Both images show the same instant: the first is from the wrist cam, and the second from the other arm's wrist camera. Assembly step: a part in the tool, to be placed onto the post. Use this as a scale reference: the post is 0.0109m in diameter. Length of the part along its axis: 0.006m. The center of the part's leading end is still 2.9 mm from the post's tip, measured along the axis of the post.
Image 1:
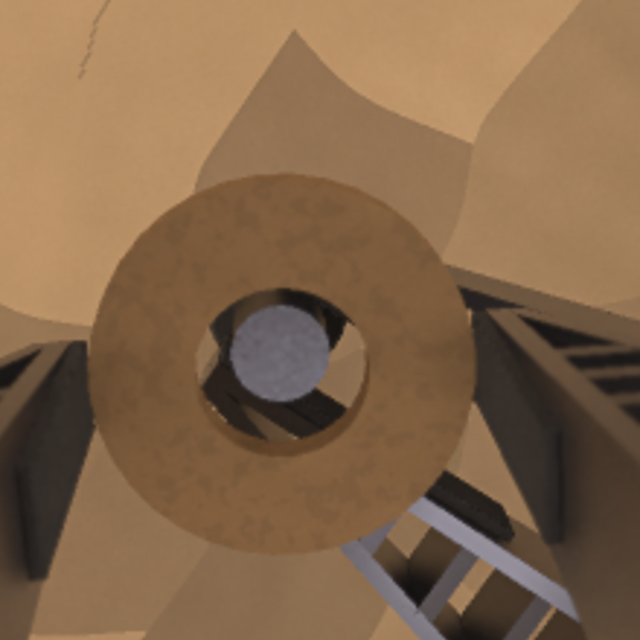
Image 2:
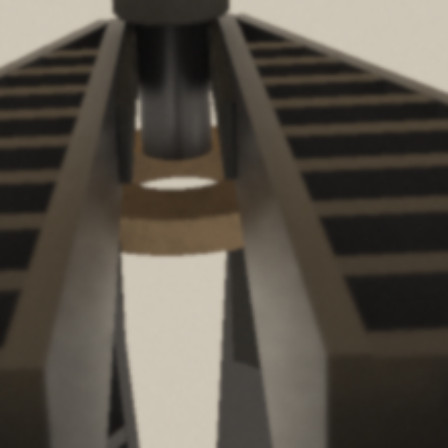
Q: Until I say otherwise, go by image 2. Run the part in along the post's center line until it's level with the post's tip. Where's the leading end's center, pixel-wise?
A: [177, 148]
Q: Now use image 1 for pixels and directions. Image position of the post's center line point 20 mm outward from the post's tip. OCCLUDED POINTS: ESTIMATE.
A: [284, 405]
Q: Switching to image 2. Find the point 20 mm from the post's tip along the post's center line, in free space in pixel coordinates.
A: [181, 268]
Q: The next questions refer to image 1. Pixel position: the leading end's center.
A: [281, 360]
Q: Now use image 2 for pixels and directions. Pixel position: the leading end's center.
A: [177, 166]
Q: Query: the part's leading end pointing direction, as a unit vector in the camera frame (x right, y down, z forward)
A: [-0.04, -0.97, -0.25]
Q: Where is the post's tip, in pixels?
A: [177, 148]
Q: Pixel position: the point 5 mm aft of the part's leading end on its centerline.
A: [179, 196]
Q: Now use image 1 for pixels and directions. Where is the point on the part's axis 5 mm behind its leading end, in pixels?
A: [281, 372]
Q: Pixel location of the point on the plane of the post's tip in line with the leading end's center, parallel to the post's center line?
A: [280, 353]
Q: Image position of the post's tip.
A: [280, 353]
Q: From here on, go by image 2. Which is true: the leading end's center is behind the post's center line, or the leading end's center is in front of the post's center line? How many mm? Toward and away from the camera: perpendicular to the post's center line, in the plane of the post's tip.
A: 0 mm
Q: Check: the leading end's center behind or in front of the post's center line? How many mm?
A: 0 mm
